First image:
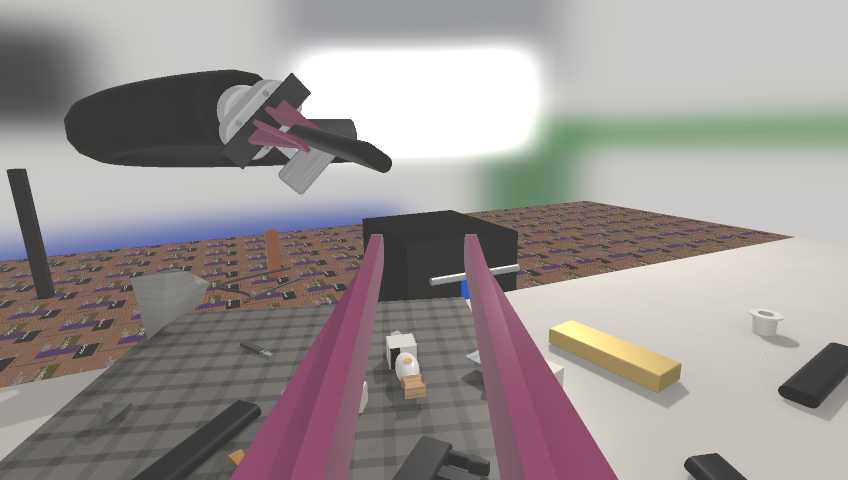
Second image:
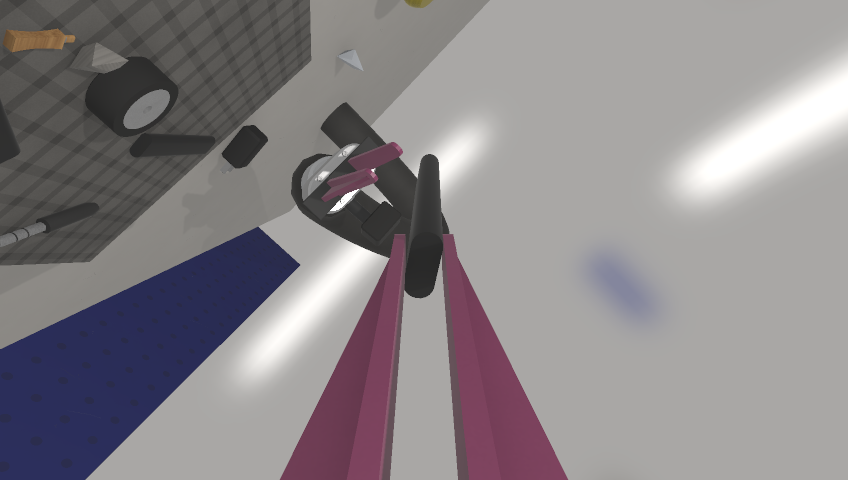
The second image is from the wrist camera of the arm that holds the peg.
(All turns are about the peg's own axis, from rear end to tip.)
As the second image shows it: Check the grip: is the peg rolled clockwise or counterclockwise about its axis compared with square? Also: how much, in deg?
clockwise, 11°
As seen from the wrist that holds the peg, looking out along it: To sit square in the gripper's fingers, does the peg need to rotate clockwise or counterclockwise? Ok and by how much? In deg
counterclockwise, 11°
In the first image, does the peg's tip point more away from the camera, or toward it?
toward
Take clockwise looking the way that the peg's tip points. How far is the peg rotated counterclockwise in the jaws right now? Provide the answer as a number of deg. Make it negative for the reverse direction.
-11
